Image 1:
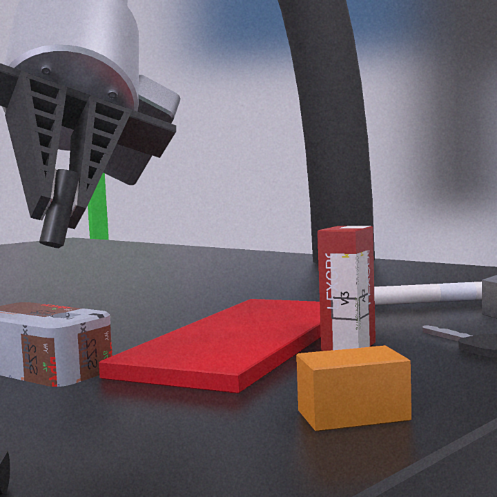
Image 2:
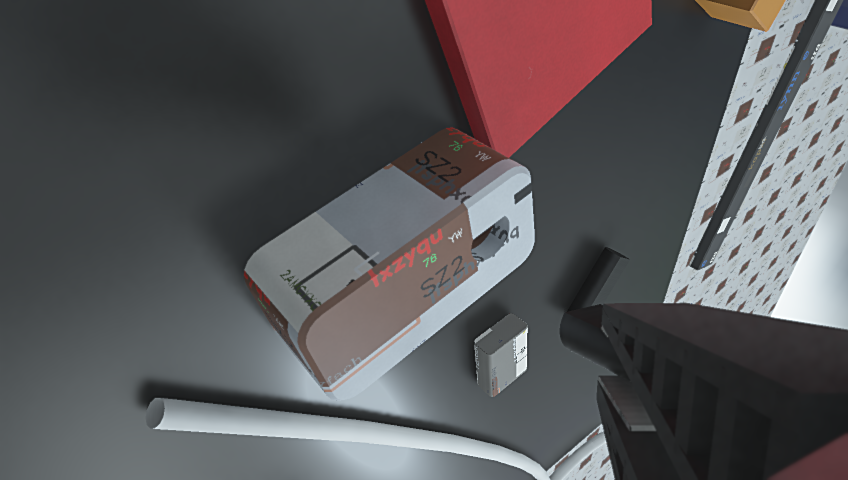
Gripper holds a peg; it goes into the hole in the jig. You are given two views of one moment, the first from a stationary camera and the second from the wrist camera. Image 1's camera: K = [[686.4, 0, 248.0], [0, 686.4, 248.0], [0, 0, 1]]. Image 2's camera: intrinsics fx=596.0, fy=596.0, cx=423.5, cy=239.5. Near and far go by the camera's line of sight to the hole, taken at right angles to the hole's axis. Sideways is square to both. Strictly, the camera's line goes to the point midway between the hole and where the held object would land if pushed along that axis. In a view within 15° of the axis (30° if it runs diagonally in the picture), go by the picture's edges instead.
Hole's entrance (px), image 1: (66,314)
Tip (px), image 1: (53,245)
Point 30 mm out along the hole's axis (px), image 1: (61,248)
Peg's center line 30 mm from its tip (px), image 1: (67,181)
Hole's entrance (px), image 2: (490,238)
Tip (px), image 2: (581,323)
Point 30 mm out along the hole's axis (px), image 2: (586,304)
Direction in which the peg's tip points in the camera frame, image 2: [-0.49, -0.21, 0.85]
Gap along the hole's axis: 32 mm
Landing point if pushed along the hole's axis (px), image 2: (481,250)
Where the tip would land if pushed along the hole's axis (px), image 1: (58,314)
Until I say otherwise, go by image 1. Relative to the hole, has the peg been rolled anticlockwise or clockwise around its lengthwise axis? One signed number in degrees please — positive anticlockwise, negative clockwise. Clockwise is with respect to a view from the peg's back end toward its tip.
-26
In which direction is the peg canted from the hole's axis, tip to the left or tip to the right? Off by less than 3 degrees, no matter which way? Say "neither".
Left
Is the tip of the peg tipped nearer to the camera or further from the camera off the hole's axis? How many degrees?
Nearer, 15 degrees
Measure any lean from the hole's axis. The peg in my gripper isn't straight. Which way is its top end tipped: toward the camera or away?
Away from the camera.
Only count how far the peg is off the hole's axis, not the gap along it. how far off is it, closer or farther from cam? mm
farther, 2 mm
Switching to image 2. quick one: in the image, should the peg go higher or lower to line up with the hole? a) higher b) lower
a
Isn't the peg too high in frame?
No
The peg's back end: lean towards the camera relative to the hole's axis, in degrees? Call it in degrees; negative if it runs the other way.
20
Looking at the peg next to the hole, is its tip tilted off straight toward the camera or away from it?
Its tip is tilted off away from the camera.
